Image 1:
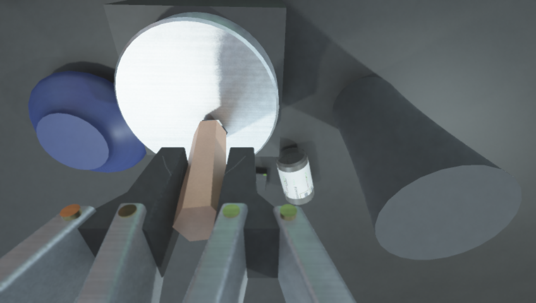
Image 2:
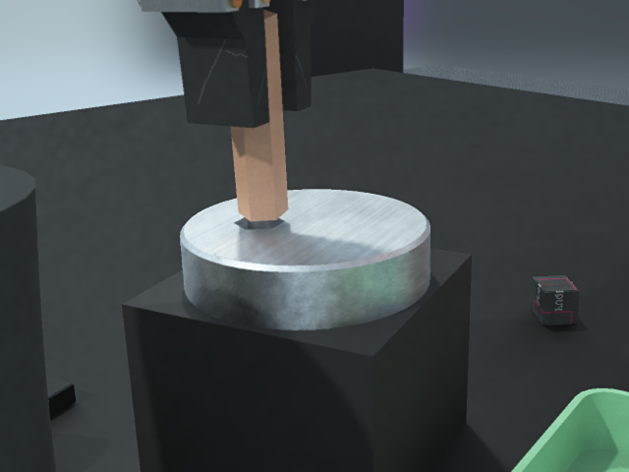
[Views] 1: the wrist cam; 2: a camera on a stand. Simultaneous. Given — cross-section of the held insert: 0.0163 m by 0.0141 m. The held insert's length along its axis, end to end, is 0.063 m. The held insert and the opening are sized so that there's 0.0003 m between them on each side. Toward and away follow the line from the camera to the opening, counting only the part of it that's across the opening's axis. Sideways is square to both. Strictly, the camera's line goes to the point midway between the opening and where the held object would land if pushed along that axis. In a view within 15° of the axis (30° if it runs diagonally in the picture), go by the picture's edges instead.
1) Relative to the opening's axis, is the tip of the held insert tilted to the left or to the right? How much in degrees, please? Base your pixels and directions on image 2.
Right, 1 degree

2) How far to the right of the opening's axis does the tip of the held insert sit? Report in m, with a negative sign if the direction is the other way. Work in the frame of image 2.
+0.001

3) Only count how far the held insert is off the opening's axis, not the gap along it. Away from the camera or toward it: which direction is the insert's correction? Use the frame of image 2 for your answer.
Away from the camera.

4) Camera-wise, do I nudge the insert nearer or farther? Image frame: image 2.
farther

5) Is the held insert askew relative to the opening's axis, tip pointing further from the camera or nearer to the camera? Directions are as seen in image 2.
Further

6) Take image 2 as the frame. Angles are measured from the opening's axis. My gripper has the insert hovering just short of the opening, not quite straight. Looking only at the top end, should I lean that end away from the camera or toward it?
Away from the camera.

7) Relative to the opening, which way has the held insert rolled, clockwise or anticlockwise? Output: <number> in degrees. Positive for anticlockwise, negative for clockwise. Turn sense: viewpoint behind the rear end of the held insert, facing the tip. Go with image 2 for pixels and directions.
+1
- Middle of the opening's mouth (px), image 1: [211, 132]
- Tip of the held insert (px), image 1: [210, 133]
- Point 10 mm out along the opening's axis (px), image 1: [208, 142]
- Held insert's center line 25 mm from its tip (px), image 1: [207, 158]
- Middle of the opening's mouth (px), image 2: [259, 222]
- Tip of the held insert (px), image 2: [263, 211]
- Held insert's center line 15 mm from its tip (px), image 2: [260, 168]
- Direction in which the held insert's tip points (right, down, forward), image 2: [0.04, 0.89, 0.46]
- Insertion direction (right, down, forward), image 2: [0.03, 0.94, 0.33]
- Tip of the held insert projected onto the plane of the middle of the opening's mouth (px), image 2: [263, 222]
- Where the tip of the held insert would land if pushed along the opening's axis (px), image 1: [211, 129]
